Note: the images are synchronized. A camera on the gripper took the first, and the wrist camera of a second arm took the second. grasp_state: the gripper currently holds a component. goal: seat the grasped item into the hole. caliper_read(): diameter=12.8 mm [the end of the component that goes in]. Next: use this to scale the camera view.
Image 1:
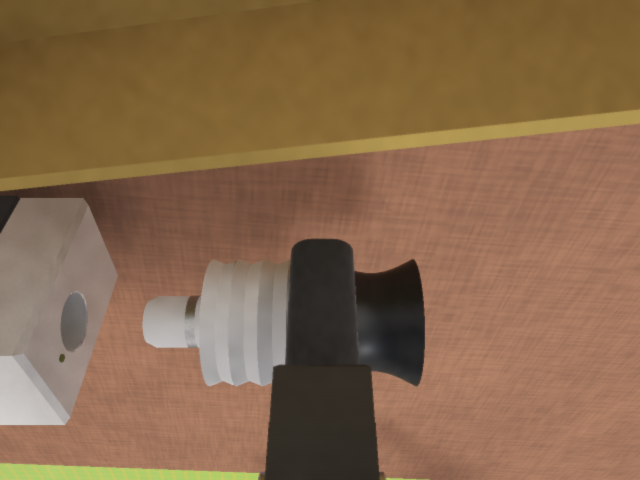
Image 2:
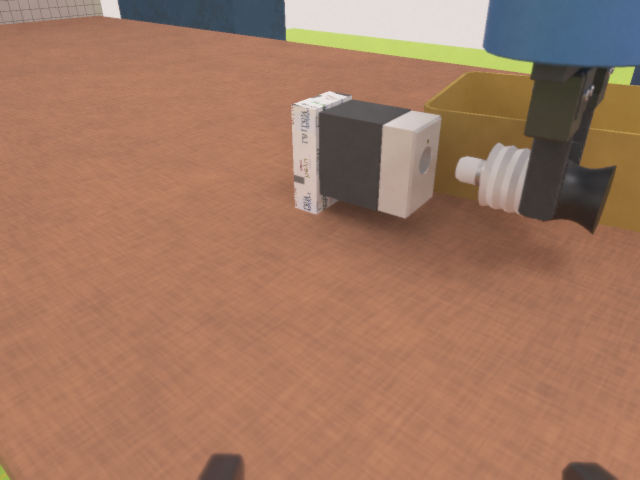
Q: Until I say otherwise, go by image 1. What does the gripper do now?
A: It's lined up and straight, so slide it straight in.
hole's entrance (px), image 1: (75, 321)
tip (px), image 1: (149, 321)
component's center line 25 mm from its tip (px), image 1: (249, 321)
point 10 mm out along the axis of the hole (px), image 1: (115, 321)
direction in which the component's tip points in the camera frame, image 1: [-1.00, 0.00, 0.00]
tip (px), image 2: (459, 168)
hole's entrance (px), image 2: (425, 160)
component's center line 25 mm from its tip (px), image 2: (509, 179)
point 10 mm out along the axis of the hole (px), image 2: (443, 164)
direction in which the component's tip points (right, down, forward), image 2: [-0.81, -0.29, 0.51]
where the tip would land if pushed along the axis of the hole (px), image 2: (425, 160)
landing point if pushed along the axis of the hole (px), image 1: (75, 321)
